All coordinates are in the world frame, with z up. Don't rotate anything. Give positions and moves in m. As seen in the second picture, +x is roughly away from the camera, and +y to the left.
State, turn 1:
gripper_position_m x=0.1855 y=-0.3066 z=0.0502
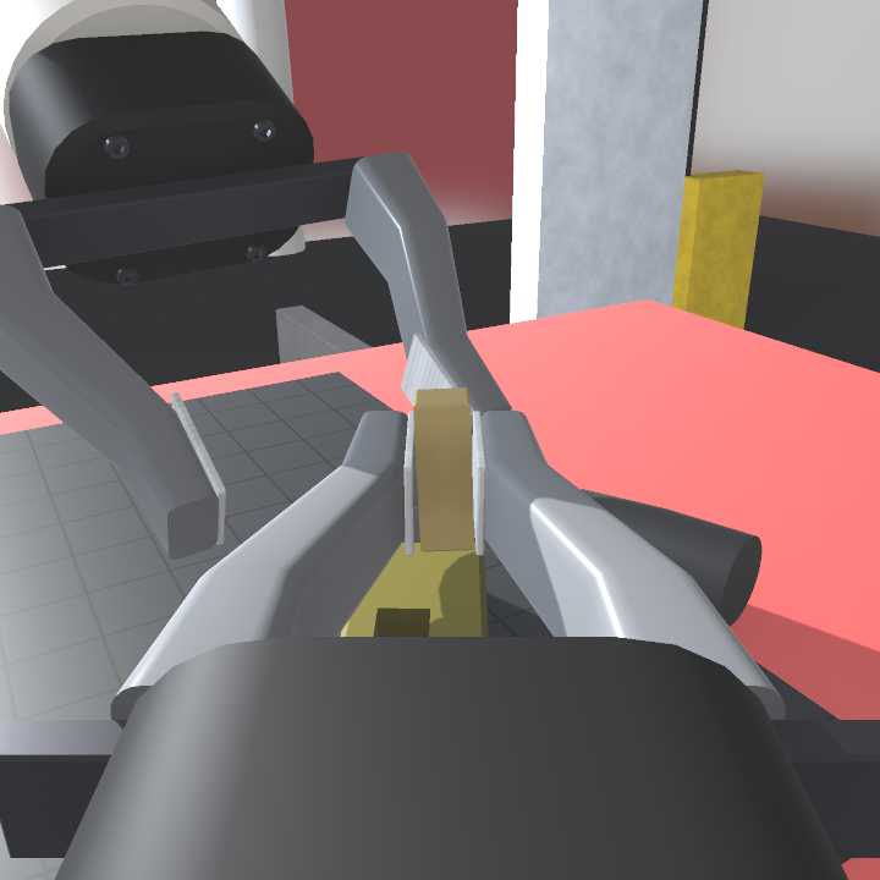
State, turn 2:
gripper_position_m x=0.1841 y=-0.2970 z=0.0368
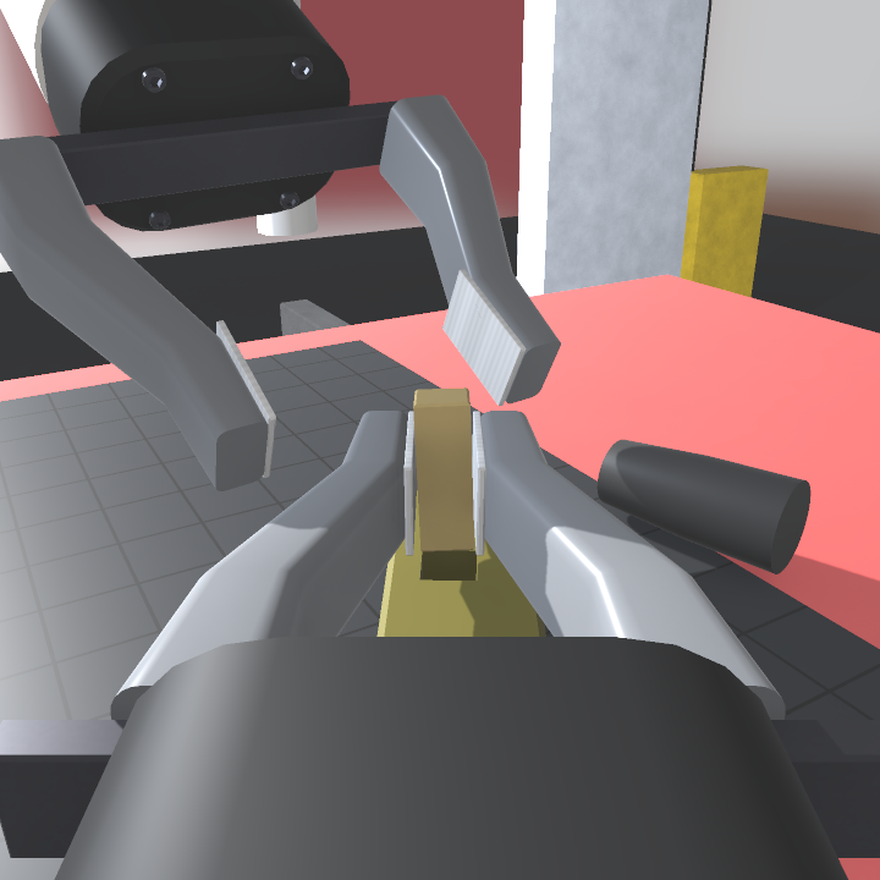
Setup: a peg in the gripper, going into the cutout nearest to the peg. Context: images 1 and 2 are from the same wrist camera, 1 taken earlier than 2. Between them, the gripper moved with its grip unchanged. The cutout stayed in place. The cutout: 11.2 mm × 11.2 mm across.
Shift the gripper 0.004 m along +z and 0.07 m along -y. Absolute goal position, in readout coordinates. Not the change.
x=0.1841 y=-0.3670 z=0.0408
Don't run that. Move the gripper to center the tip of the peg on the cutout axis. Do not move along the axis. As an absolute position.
x=0.1839 y=-0.2973 z=0.0368
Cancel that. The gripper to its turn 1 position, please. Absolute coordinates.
x=0.1855 y=-0.3066 z=0.0502
